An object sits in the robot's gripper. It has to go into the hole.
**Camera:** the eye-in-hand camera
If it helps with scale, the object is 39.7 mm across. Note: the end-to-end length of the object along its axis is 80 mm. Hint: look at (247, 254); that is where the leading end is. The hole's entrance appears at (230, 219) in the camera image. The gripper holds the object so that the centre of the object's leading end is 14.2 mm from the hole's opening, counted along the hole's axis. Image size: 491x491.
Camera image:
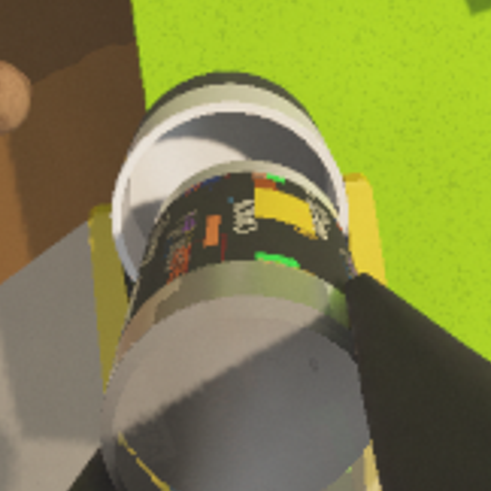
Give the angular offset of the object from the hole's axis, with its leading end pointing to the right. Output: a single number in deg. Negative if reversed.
1.5
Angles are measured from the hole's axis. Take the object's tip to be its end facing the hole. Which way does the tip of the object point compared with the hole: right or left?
Right
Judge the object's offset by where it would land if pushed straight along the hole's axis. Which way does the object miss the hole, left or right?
right
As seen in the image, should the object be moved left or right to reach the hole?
Left
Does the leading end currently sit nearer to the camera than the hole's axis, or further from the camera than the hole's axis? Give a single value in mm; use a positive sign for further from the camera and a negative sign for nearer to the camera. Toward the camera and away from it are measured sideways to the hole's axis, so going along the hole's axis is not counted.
3.5
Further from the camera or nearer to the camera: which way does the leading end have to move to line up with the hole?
nearer
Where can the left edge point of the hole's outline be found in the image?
(121, 228)
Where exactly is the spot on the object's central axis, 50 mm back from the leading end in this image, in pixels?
(248, 352)
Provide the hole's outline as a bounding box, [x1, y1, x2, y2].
[120, 112, 338, 320]
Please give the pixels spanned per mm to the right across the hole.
4.7
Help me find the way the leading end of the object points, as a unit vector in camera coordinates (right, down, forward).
[-0.01, -0.44, 0.90]
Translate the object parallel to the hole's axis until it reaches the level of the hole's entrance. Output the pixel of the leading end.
(245, 234)
